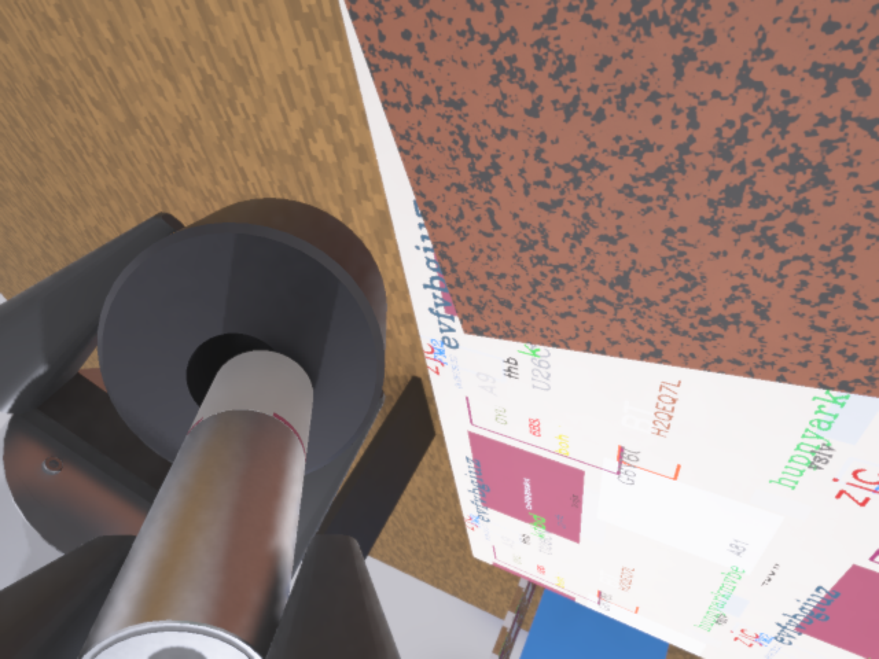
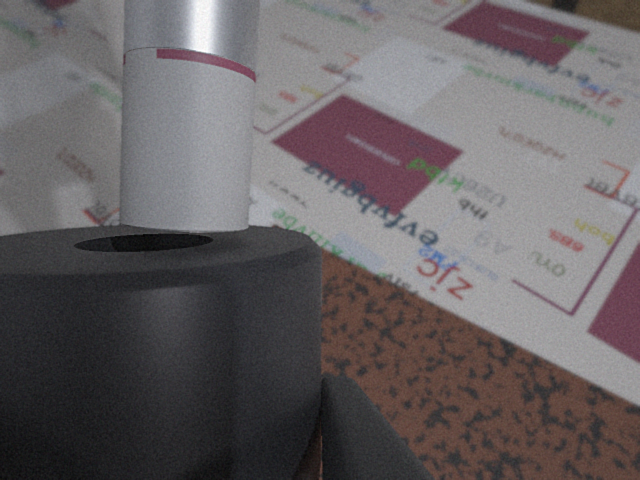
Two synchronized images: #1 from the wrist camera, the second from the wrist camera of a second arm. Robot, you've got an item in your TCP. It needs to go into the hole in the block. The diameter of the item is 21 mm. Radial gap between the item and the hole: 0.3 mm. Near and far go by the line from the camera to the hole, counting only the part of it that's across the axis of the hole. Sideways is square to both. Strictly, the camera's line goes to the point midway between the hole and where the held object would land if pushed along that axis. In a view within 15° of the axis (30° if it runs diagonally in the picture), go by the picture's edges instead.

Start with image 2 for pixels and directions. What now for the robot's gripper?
Swing the item's tail end 4° left, pivoting on its tip. Move the item 0.0063 m left. Then push it straight in.
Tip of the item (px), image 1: x=263, y=395
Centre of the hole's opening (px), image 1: x=237, y=380
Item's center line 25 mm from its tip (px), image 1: x=244, y=460
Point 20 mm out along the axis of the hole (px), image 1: x=210, y=425
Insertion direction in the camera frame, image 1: [-0.06, -0.33, 0.94]
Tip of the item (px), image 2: x=186, y=226
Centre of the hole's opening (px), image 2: x=147, y=241
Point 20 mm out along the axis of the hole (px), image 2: x=141, y=118
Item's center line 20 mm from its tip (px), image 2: x=190, y=106
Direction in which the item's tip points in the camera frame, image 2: [-0.07, 0.99, 0.10]
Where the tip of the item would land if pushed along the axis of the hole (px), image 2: x=186, y=239
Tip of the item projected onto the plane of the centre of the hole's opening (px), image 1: x=265, y=390
